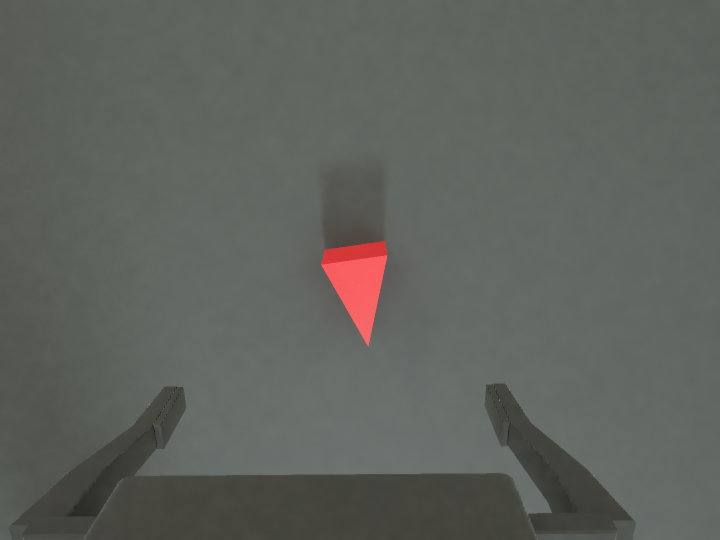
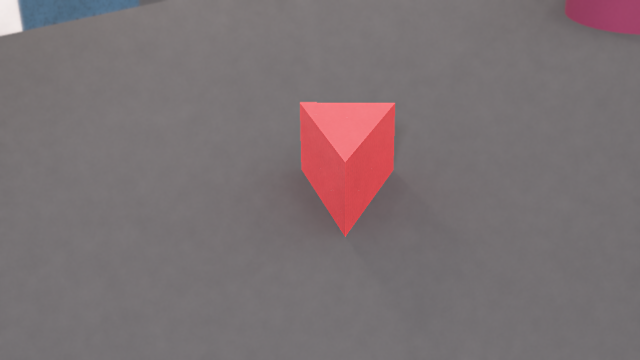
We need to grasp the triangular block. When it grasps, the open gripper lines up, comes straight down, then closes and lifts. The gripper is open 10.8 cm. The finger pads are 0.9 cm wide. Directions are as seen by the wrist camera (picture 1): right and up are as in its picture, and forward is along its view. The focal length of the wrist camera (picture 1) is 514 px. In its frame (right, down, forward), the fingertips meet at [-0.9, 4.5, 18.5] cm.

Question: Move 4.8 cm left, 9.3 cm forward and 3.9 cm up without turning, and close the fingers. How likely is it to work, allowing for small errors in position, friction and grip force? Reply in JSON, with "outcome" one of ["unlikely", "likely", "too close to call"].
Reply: {"outcome": "unlikely"}

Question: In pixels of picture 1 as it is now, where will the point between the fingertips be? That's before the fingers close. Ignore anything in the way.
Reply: [254, 280]

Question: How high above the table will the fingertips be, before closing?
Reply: 0.3 cm

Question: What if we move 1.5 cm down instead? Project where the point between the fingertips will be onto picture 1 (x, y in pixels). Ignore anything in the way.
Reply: [335, 438]

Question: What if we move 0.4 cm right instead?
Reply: [345, 396]

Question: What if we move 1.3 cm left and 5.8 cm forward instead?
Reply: [314, 366]

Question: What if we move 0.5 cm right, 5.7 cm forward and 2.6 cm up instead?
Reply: [350, 311]

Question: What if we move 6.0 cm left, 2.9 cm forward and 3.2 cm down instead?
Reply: [195, 454]

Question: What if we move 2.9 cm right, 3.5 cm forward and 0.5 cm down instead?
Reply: [407, 388]

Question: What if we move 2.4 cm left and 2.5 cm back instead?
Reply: [253, 415]
